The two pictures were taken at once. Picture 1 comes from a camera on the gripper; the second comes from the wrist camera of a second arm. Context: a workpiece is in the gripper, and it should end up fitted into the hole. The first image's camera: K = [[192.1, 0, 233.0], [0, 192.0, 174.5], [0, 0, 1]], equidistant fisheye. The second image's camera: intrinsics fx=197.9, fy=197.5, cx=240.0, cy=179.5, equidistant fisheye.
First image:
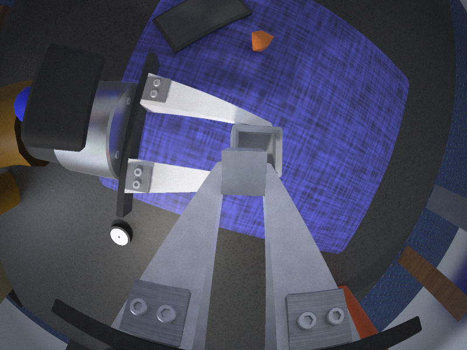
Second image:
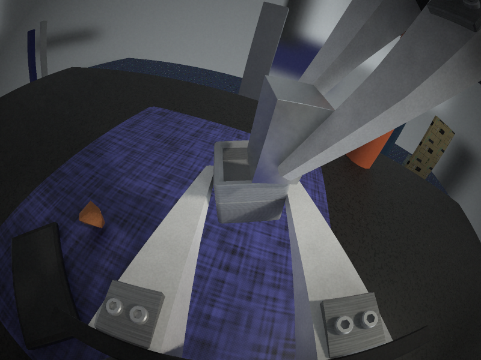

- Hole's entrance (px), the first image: (257, 150)
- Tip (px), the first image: (244, 163)
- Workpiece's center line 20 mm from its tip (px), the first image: (243, 168)
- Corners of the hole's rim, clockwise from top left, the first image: (238, 130), (276, 132), (275, 170), (237, 169)
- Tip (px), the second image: (270, 166)
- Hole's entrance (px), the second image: (249, 158)
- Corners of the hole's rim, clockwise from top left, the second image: (222, 145), (269, 143), (280, 175), (223, 178)
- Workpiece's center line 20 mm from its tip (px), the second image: (284, 130)
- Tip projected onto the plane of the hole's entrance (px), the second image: (270, 170)
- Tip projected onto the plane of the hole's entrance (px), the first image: (243, 163)
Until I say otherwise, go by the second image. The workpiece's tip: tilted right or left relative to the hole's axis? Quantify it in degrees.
9 degrees left
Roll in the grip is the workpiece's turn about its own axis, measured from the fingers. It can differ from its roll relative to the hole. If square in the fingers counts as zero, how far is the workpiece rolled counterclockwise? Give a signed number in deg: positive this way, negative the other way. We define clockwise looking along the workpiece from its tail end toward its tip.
0
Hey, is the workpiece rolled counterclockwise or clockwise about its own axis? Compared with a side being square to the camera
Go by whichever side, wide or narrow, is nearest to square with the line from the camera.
Counterclockwise
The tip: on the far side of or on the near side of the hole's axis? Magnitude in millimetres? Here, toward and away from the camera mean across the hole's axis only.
6.9 mm to the near side
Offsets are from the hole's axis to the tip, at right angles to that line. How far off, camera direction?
6.9 mm too close to the camera.
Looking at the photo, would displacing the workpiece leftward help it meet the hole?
Yes
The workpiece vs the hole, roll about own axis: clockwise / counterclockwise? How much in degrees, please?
0 degrees
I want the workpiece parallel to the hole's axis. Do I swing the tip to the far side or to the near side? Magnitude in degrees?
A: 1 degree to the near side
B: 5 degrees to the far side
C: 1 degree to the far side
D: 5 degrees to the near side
D
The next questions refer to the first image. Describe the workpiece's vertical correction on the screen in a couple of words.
Move it up
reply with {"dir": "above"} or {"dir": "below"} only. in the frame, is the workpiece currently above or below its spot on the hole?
{"dir": "below"}
